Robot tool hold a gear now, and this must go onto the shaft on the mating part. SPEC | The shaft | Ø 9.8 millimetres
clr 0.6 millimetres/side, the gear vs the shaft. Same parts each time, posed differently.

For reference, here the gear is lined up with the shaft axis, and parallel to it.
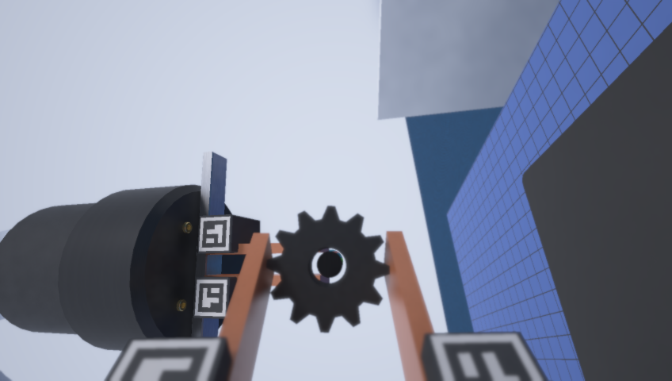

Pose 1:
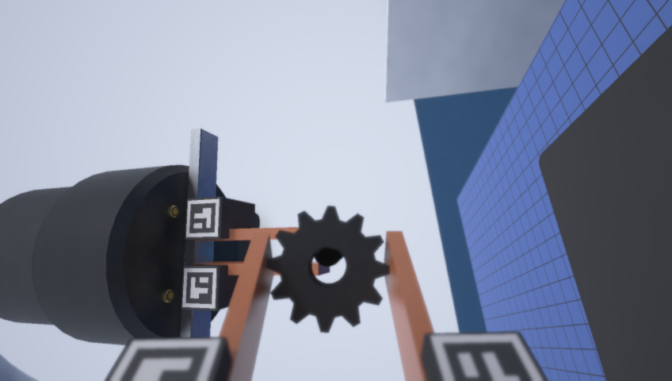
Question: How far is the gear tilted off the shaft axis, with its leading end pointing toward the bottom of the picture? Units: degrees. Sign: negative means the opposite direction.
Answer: +2
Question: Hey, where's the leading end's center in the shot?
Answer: (328, 265)
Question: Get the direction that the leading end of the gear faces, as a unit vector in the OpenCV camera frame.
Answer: [-0.01, 0.20, 0.98]
